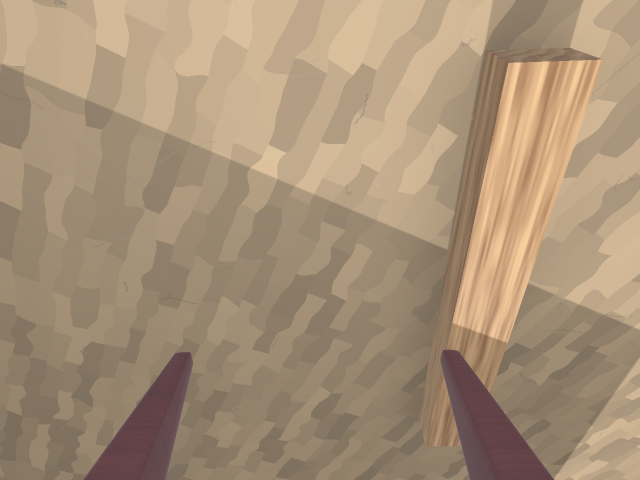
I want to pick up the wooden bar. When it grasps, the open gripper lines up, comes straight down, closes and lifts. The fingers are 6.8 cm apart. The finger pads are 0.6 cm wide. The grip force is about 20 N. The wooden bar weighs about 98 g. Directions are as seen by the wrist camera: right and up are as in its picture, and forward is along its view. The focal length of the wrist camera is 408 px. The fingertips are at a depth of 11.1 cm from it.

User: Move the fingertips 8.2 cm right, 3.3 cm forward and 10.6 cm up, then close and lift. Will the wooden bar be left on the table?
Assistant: Yes.

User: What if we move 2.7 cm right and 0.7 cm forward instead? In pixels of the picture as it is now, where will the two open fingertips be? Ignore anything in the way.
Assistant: (293, 350) and (527, 348)

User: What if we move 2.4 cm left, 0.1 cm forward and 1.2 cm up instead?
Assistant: (107, 313) and (355, 311)
